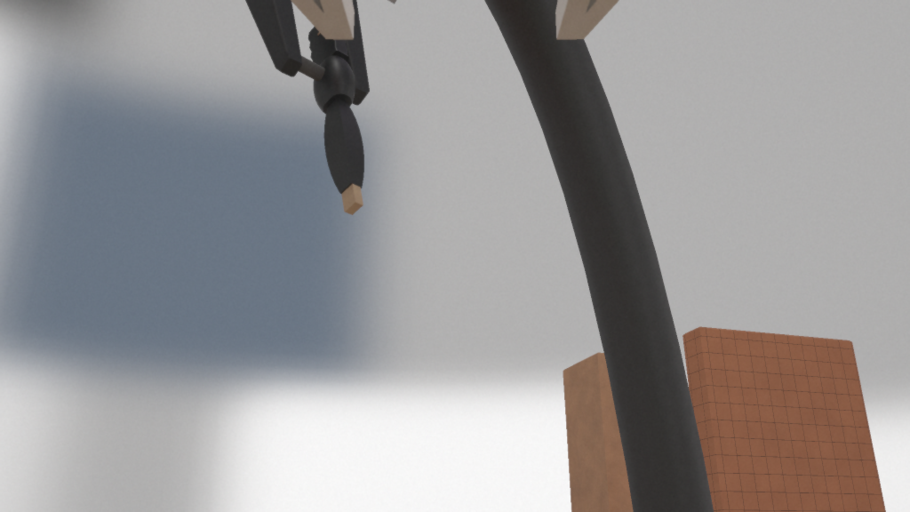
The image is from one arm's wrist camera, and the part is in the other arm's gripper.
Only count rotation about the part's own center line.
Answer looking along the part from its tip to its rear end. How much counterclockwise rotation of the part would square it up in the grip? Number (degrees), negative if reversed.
4
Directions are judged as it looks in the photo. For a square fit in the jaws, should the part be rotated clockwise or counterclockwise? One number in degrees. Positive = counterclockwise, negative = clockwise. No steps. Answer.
4
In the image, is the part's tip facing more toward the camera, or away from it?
toward
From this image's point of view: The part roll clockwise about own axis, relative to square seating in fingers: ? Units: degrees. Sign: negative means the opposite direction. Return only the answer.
4
